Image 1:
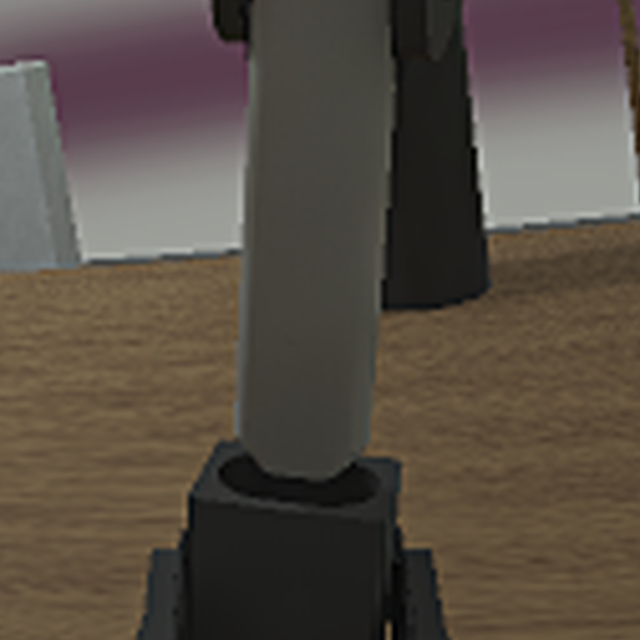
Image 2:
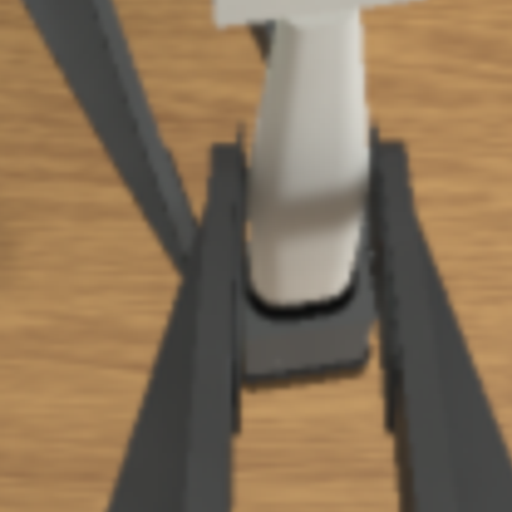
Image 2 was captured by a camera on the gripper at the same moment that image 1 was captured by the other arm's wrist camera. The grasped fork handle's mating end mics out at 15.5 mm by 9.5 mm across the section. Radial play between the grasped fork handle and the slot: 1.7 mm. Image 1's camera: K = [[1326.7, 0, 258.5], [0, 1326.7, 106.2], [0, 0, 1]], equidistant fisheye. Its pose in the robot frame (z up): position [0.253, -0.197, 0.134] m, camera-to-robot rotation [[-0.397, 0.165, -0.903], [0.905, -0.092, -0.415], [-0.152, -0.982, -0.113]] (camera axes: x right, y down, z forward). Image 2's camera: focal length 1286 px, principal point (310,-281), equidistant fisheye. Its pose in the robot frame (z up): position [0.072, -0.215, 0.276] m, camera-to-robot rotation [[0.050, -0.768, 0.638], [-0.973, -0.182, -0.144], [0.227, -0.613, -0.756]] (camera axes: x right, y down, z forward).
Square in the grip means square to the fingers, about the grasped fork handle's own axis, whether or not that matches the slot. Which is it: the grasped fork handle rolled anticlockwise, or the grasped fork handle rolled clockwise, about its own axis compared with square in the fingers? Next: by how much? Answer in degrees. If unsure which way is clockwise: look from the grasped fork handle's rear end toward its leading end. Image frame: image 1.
8° anticlockwise
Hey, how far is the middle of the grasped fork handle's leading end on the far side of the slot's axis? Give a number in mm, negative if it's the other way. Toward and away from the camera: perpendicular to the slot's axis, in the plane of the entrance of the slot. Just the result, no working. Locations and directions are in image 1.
-0.3
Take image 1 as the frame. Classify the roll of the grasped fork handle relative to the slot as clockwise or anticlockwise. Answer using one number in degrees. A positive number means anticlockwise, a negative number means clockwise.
0
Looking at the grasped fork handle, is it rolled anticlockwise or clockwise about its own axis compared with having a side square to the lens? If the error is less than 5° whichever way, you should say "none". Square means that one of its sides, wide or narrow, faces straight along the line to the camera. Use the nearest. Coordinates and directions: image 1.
clockwise
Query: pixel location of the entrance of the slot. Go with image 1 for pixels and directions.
(299,478)
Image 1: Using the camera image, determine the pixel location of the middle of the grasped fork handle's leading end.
(299,466)
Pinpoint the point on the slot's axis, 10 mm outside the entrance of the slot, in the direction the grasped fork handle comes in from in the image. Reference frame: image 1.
(304,398)
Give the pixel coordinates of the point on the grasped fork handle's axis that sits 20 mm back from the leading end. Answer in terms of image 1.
(309,301)
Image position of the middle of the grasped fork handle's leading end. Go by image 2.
(300,278)
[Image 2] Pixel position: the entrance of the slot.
(300,282)
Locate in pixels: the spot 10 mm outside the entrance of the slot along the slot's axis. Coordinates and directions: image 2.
(301,267)
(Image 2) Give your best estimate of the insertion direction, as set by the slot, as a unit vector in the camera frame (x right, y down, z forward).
[-0.02, 0.62, 0.78]
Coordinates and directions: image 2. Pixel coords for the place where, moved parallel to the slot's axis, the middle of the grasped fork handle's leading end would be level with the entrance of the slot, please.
(300,280)
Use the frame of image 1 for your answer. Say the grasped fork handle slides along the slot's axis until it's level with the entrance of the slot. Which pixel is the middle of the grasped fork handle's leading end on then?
(298,479)
